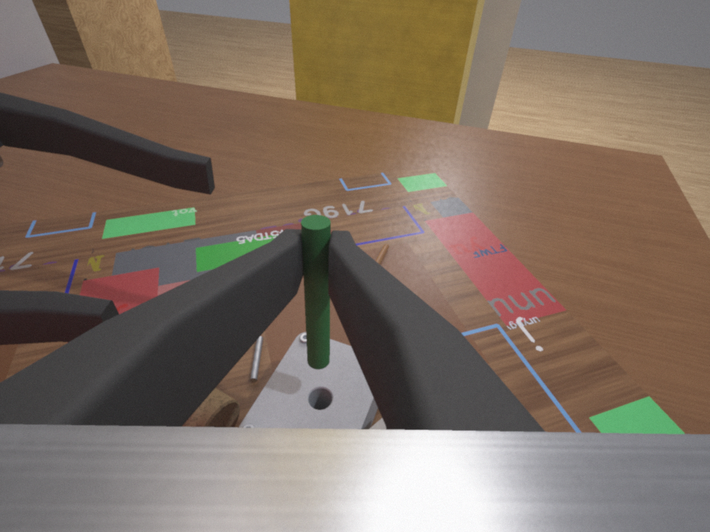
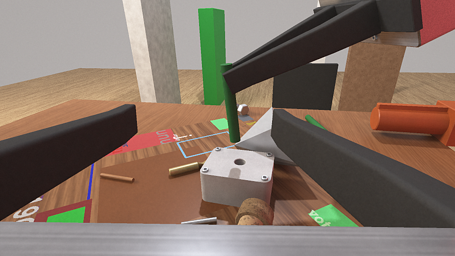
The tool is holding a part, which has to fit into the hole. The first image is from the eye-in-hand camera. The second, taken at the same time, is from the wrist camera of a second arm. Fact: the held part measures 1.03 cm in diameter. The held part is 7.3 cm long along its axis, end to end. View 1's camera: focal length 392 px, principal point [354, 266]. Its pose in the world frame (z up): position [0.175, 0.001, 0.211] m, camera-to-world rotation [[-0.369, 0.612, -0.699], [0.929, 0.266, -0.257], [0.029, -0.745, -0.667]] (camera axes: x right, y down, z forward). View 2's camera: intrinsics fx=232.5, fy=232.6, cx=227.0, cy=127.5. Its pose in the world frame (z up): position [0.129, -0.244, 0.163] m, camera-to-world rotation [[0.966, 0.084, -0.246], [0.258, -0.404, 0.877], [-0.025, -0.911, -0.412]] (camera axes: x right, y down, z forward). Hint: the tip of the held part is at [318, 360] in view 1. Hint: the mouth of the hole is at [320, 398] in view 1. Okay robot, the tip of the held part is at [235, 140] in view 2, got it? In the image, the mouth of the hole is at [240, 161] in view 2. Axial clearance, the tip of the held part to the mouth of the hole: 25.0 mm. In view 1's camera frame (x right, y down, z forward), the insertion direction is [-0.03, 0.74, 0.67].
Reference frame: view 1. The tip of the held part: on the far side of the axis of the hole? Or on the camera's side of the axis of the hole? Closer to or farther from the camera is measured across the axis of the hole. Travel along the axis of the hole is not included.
far side

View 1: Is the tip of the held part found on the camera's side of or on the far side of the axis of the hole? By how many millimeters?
4.7 mm to the far side

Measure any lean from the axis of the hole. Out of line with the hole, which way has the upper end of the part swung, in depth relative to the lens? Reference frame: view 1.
Away from the lens

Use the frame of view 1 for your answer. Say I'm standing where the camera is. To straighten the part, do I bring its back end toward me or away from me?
Toward
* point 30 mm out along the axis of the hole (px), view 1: [318, 362]
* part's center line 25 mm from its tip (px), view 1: [317, 321]
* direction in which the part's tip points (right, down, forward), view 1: [-0.04, 0.80, 0.59]
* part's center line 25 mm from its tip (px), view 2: [232, 116]
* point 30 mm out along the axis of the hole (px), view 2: [239, 135]
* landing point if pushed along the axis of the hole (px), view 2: [235, 162]
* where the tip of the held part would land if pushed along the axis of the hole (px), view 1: [320, 389]

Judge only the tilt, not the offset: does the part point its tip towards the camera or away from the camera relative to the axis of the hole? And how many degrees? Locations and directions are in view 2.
0°

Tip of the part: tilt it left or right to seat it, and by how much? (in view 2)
Left by 5°

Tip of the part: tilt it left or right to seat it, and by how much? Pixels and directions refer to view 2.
Left by 5°
